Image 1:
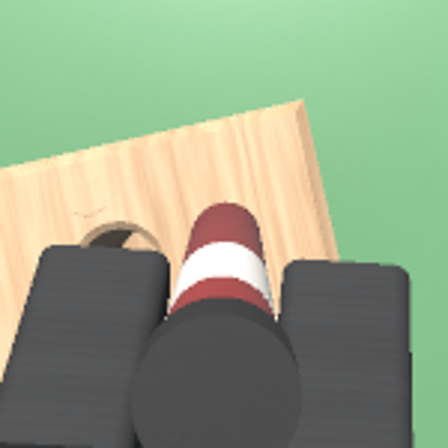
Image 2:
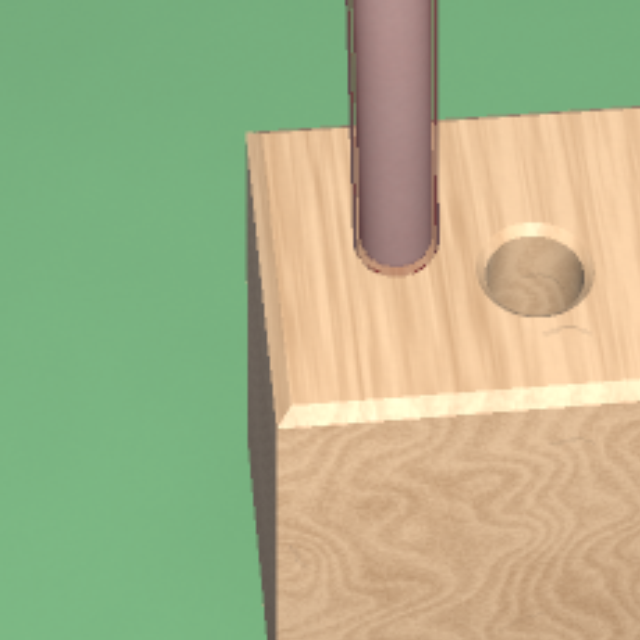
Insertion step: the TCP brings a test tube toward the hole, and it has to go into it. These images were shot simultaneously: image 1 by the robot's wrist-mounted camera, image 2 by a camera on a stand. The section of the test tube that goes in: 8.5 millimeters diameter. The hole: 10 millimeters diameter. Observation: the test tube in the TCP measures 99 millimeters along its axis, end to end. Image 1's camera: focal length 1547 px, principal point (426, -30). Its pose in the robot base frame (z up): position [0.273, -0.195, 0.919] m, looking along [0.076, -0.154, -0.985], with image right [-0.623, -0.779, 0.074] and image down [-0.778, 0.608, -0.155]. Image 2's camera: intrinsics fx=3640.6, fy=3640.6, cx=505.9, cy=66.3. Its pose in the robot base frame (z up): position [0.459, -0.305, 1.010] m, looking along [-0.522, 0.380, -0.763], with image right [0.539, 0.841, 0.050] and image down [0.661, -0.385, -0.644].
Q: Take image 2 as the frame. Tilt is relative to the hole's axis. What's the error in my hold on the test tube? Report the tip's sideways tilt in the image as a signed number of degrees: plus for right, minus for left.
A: 2.6°
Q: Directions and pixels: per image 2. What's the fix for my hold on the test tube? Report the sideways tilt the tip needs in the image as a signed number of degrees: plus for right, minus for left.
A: -2.6°
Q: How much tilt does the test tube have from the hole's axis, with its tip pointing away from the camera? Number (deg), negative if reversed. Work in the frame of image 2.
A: -5.0
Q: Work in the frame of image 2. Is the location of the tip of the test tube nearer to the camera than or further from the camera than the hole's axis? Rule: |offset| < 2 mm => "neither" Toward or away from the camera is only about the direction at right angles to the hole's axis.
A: Nearer
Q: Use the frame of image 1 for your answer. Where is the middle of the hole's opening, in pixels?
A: (118, 269)
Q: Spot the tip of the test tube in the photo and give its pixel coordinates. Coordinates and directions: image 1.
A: (225, 236)
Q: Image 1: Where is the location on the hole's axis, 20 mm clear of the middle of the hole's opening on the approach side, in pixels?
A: (96, 275)
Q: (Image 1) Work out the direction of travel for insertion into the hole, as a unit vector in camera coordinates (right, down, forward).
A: [-0.07, 0.15, 0.99]
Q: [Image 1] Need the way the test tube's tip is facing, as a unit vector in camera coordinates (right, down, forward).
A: [-0.12, 0.07, 0.99]
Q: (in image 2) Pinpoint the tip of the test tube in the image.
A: (396, 248)
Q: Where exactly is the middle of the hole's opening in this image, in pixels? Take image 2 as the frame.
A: (535, 269)
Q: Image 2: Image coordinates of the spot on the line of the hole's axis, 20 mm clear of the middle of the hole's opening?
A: (547, 144)
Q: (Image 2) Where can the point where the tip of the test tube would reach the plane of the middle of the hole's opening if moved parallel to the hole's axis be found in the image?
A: (394, 287)
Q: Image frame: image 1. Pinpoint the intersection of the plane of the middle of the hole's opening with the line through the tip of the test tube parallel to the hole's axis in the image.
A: (228, 235)
